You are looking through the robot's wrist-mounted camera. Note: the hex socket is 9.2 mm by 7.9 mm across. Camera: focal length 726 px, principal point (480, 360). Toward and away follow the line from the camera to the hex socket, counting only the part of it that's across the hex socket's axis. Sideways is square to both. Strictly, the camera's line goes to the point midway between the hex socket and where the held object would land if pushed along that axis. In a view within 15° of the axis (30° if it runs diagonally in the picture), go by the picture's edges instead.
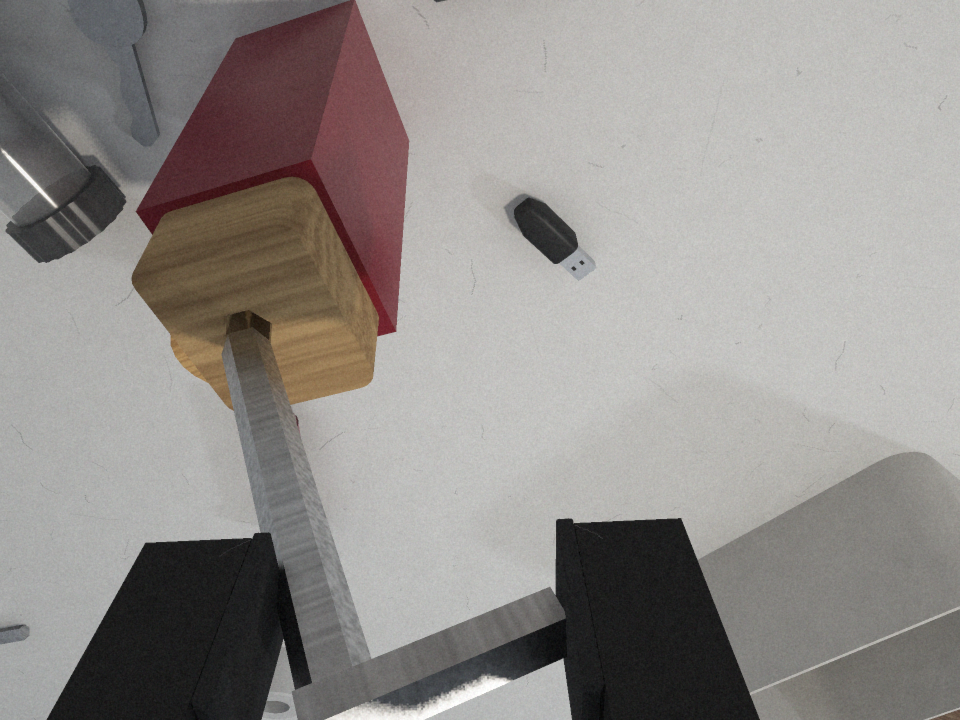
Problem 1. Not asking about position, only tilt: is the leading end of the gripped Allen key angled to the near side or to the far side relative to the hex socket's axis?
far side
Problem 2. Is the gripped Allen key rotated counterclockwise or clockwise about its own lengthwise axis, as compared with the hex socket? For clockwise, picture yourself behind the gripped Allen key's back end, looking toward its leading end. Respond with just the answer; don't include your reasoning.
clockwise
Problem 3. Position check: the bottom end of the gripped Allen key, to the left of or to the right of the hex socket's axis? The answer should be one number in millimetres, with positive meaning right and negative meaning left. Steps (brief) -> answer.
Leading end at (245, 345), hex socket at (247, 329)
Gap along the axis ≈ 3.8 mm
Pushed straight in, it lands at (249, 332)
Its miss has a component of 2.5 px right
Scale that way ≈ 5.6 px/mm
Offset = 2.5 / 5.6 = 0.4 mm
So: 0.4
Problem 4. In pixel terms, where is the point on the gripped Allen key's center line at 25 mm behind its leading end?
(268, 429)
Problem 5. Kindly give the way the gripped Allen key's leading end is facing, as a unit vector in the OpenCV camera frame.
[-0.38, -0.54, 0.75]
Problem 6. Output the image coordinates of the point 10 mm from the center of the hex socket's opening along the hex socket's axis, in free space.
(236, 366)
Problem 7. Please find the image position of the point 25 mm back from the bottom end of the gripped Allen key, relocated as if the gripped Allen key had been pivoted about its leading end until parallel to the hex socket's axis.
(214, 451)
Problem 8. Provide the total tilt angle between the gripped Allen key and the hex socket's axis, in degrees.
21
